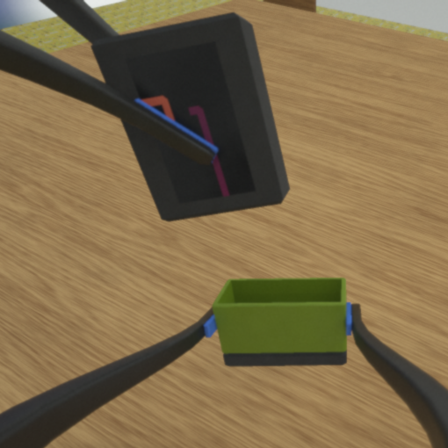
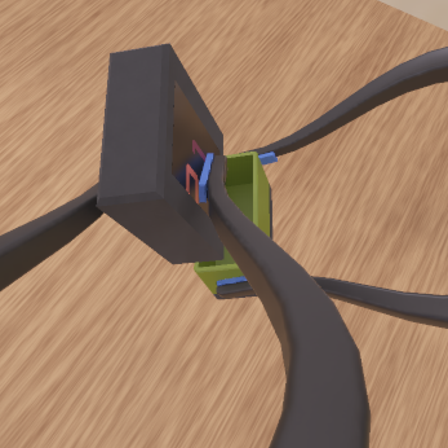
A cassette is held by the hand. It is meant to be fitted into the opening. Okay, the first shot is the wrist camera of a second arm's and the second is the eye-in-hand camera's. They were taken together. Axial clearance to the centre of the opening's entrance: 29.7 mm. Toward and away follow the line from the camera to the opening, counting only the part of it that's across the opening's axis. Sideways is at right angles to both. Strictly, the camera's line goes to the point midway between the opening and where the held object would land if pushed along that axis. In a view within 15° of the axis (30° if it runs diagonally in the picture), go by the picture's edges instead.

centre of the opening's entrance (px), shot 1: (282,290)
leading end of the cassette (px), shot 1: (229,207)
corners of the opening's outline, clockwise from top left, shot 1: (230,280), (341,278), (341,301), (216,303)
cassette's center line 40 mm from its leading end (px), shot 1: (182,57)
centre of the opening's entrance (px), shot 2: (226,208)
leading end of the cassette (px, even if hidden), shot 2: (200,199)
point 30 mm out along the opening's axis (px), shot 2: (199,158)
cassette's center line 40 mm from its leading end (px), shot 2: (144,131)
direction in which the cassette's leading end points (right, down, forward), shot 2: [0.21, 0.38, 0.90]
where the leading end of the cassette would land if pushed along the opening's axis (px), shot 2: (228,244)
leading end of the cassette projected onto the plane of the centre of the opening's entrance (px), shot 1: (243,292)

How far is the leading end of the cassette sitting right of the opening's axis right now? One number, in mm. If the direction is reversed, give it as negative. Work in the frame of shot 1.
-13.6

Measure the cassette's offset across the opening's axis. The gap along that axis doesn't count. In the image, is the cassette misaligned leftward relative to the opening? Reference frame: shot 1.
Yes

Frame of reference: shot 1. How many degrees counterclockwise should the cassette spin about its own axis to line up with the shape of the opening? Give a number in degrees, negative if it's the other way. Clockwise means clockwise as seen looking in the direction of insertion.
+0.7

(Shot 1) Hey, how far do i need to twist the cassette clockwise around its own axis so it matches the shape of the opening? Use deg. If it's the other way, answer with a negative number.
-0.7

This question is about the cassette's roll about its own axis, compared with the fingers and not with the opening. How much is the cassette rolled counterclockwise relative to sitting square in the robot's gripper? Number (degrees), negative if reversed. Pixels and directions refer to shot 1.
+1.8

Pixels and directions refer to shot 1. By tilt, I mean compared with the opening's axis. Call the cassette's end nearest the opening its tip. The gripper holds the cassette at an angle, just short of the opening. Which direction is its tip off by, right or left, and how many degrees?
Right, 8.2 degrees

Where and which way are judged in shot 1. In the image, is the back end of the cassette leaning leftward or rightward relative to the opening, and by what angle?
Leftward, 8.2°

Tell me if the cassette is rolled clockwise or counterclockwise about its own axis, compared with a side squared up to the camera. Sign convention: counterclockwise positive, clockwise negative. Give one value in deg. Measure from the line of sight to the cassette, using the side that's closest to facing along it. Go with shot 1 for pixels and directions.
-19.3
